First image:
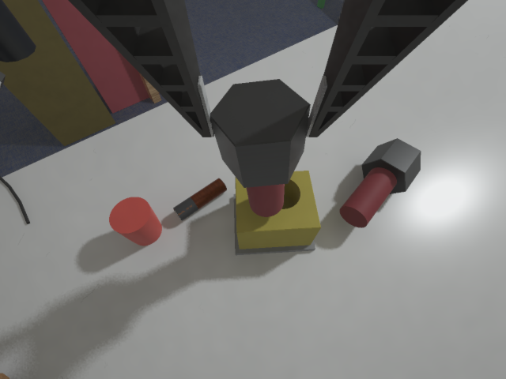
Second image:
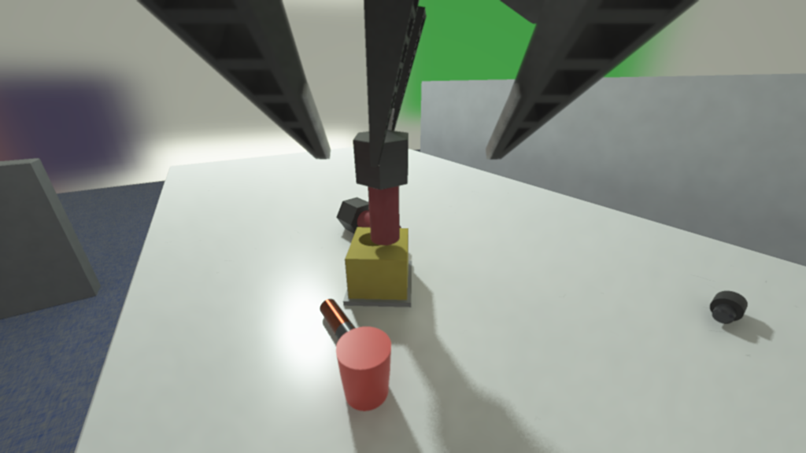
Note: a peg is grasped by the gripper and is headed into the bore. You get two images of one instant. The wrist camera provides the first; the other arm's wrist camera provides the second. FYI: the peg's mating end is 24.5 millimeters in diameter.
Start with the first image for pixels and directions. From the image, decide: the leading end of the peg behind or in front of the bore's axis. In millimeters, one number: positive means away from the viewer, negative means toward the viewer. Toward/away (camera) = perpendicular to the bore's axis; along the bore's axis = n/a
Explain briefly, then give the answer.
The first image: leading end at (266, 201), bore at (282, 192)
The second image: leading end at (385, 237), bore at (374, 238)
Let g be the gap along the axis, d the offset away from the first image's camera, and s the offset to the right in the first image
s ≈ -10.5 mm
In the first image it looks -8.3 mm out along the axis: 0.51 g + 0.86 d + 0.05 s = -8.3
In the second image it looks 0.7 mm out along the axis: 0.89 g + 0.16 d + 0.42 s = 0.7
Solving: g = 8.2 mm, d = -13.9 mm
So: -13.9

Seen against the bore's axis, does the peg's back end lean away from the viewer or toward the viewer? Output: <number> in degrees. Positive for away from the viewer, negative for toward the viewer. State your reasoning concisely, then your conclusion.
If it were straight, the peg would be seen about 28° from end-on
It's seen about 28° from end-on
Its back end leans 28 - 28 = 0°
So: 0

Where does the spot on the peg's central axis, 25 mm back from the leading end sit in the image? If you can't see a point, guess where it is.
(264, 182)

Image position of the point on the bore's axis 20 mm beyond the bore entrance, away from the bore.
(284, 178)

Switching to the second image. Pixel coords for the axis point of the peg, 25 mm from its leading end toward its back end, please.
(384, 211)

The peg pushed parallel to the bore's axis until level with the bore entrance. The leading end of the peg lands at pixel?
(385, 246)

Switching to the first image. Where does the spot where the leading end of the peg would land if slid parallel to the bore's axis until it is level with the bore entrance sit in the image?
(265, 206)

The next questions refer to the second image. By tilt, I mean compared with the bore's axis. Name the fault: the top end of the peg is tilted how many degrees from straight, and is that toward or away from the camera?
5 degrees toward the camera

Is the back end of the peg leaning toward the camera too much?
Yes
